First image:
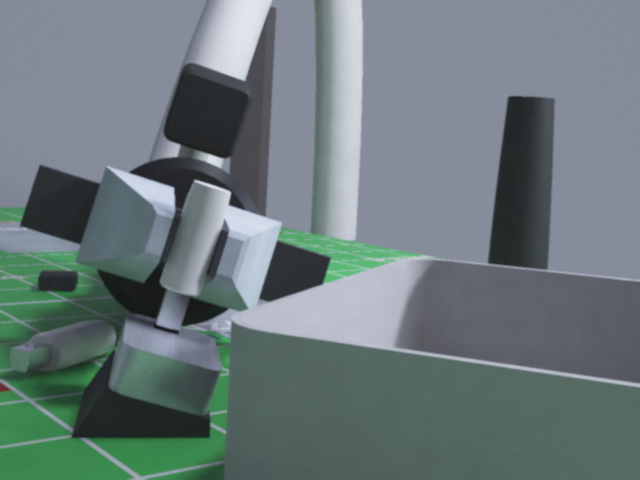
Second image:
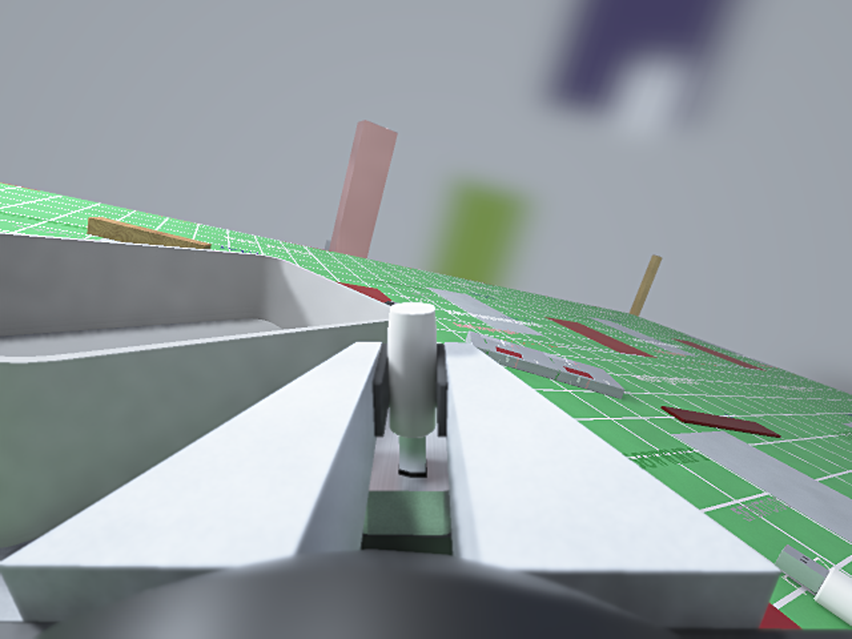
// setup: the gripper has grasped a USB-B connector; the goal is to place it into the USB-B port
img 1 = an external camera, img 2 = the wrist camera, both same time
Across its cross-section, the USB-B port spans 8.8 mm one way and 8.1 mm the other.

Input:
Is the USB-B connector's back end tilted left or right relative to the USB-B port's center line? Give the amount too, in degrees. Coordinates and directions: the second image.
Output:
0 degrees
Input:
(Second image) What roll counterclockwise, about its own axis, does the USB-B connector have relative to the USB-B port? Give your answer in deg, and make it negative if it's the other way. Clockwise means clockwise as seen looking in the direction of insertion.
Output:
0
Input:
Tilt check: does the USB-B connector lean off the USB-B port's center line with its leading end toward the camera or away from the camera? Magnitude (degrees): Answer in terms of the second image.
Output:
0 degrees
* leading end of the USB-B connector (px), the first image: (167, 325)
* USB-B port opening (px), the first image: (166, 328)
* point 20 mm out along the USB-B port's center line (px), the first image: (186, 267)
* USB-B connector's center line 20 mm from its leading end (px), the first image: (187, 264)
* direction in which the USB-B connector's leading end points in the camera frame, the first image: [-0.31, 0.95, 0.06]
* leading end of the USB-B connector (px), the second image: (412, 463)
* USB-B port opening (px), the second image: (412, 467)
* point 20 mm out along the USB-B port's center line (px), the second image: (412, 402)
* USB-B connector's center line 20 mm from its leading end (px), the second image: (412, 398)
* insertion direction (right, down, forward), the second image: [0.00, 0.98, 0.20]
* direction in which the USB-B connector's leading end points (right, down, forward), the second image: [0.00, 0.98, 0.20]
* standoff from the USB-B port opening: 1.1 mm
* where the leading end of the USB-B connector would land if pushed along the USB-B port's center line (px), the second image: (412, 466)
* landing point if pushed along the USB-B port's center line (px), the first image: (166, 329)
